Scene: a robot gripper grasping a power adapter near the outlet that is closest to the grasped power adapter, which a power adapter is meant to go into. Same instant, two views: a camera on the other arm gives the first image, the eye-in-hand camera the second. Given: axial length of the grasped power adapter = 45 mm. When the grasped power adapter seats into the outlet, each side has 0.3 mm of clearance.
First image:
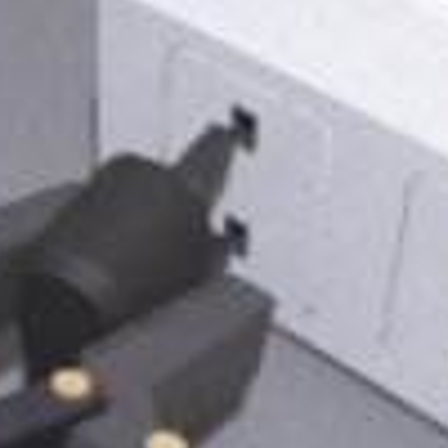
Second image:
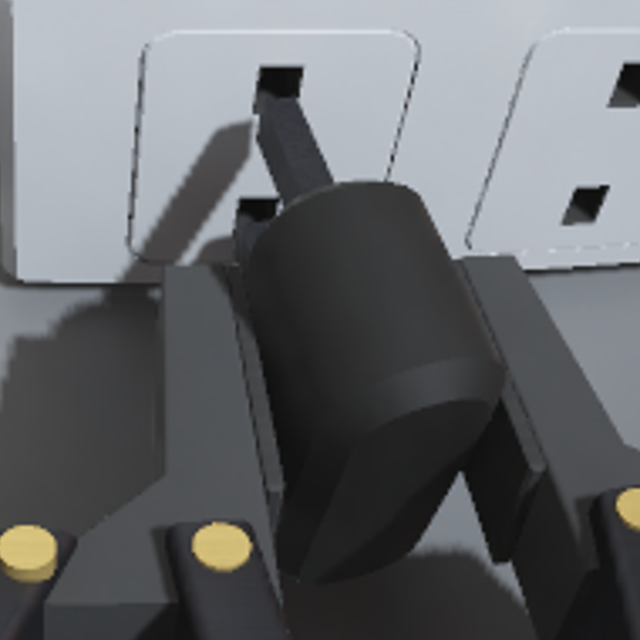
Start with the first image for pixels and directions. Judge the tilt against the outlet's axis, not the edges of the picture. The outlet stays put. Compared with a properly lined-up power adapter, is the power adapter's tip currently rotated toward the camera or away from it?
The tip is rotated 4.4° away from the camera.
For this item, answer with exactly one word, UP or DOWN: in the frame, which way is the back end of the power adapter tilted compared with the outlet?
DOWN
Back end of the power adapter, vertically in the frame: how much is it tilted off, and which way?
9.9°, down
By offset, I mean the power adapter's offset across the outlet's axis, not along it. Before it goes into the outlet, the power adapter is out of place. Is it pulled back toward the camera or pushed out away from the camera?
Pushed out
